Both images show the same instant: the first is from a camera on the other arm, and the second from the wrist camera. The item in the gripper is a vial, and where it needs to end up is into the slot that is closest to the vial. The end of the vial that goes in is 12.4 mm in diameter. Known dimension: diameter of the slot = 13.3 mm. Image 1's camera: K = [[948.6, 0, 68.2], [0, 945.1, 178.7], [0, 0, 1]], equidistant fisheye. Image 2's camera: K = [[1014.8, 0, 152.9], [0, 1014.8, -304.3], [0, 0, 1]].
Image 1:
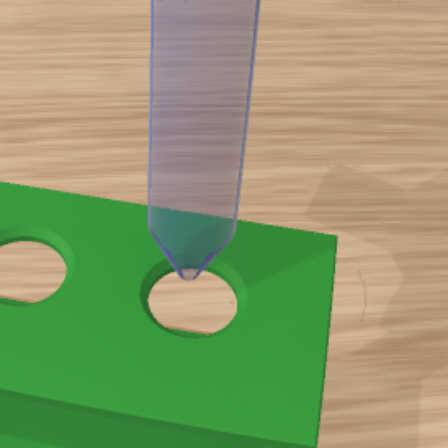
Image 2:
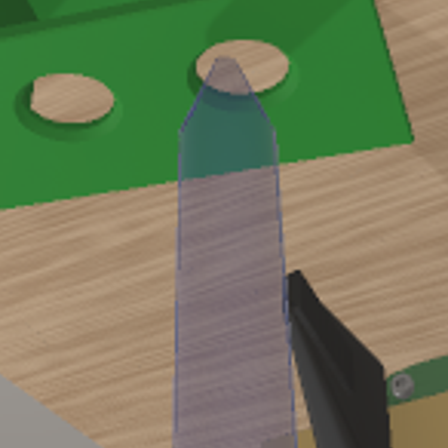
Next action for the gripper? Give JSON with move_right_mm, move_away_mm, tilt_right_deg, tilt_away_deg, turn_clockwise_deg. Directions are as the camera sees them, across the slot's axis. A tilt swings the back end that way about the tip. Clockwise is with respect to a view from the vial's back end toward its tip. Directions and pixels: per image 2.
{"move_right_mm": 2.3, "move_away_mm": 3.3, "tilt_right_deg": 1, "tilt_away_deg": 0, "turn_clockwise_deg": 0}
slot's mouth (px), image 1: (193, 294)
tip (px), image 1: (188, 272)
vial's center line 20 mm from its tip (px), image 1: (195, 176)
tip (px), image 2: (225, 63)
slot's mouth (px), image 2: (243, 77)
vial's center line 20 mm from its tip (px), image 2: (229, 203)
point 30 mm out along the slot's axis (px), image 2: (256, 301)
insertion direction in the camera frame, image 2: [0.02, -0.54, 0.84]
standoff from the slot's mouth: 0.2 mm
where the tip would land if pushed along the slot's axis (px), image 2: (225, 62)
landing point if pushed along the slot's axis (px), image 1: (188, 273)
